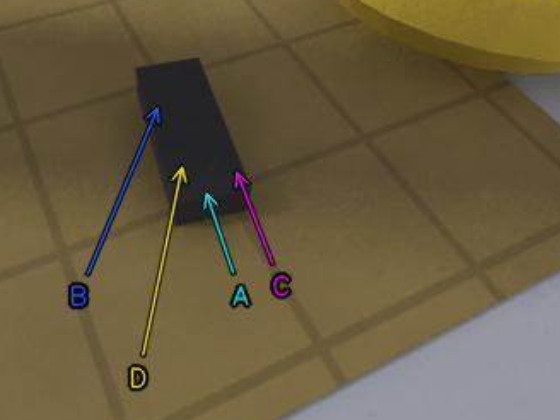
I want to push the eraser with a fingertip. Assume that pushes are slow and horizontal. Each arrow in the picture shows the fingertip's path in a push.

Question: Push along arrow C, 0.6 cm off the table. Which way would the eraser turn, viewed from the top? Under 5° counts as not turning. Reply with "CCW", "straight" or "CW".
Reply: CCW
